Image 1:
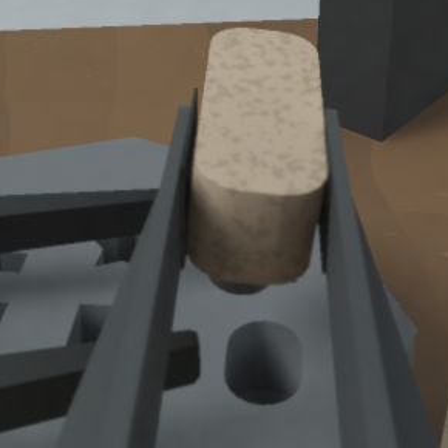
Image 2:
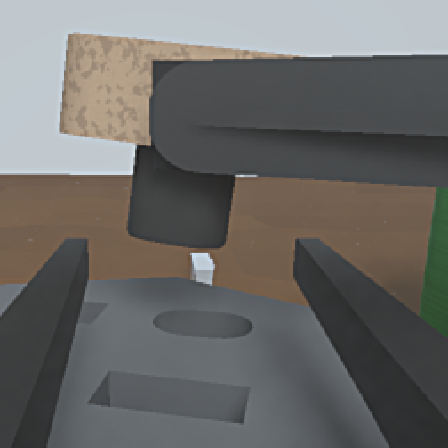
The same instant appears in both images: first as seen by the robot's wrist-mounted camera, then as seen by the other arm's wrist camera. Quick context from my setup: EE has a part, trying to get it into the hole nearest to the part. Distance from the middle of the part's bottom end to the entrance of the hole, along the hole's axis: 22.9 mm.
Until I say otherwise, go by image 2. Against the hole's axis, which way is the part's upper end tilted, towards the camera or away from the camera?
away
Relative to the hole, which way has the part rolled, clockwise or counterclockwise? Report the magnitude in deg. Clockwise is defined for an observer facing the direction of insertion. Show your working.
Across its lower end, its midline runs from (130, 232) to (222, 246)
Matched to the hole, that would run from (130, 232) to (221, 247)
So it's rolled about 2° counterclockwise
So: counterclockwise, 2 degrees
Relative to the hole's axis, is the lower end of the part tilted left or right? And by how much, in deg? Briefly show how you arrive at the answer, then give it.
Lower end at (175, 239)
30 mm back along its center line: (192, 108)
If it were straight, that would be at (177, 107)
The difference has a component of 14.9 px right
At about 4.5 px/mm, that's 14.9 / 4.5 = 3.3 mm
Its upper end leans asin(3.3 / 30) = 6° that way, so its lower end points left
So: left, 6 degrees
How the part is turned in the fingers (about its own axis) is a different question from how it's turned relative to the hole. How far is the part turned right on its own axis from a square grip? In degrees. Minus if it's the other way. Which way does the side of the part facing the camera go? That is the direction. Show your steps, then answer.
Across its lower end, its midline runs from (130, 232) to (222, 246)
Square in the fingers, that would run from (130, 232) to (222, 246)
So it's rolled about 0°
So: 0
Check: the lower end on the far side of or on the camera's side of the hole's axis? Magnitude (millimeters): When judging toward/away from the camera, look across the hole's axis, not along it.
camera's side, 4.9 mm
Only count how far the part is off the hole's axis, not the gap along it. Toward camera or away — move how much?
4.9 mm away from the camera.
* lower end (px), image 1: (240, 257)
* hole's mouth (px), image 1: (263, 360)
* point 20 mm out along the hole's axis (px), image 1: (266, 287)
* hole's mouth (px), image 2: (202, 323)
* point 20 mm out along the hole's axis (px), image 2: (204, 246)
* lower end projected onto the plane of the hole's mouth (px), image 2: (173, 330)
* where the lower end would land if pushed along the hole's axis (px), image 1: (238, 339)
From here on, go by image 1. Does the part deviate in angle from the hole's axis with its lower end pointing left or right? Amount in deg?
left, 5 degrees
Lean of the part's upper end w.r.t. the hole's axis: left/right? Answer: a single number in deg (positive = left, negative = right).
-5
